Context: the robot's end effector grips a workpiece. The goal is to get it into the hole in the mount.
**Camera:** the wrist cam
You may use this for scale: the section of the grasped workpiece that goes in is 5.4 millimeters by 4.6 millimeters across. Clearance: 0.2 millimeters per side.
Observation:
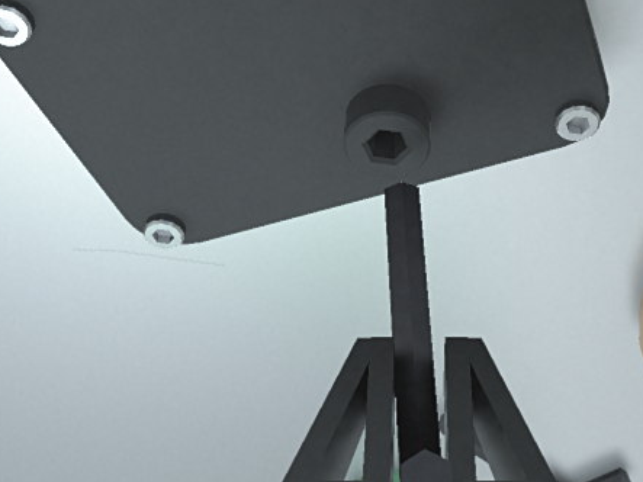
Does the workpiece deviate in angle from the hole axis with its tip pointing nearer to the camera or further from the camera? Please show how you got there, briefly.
If it were straight, the workpiece would be seen about 43° from end-on
It's seen about 53° from end-on
Its tail end leans 53 - 43 = 10° further from the camera, so its tip points nearer to the camera
Answer: nearer
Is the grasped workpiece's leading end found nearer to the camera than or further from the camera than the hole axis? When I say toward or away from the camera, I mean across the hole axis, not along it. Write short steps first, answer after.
Tip at [401, 192], hole at [387, 147]
Gap along the axis ≈ 7.9 mm
Pushed straight in, it lands at [402, 153]
Its miss has a component of 5.5 px further from the camera
Scale that way ≈ 5.44 px/mm
Offset = 5.5 / 5.44 = 1.0 mm
Answer: further
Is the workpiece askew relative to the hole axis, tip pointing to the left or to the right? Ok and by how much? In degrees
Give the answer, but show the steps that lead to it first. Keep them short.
Tip at [401, 192]
30 mm back along its center line: [415, 401]
If it were straight, that would be at [398, 379]
The difference has a component of 19.1 px to the right
At about 8.94 px/mm, that's 19.1 / 8.94 = 2.1 mm
Its tail end leans asin(2.1 / 30) = 4° that way, so its tip points to the left
Answer: 4° left
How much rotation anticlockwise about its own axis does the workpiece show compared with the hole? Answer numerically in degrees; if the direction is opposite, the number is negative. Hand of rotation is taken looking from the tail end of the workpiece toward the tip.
-20
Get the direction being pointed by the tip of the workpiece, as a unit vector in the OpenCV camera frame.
[-0.07, -0.77, 0.64]
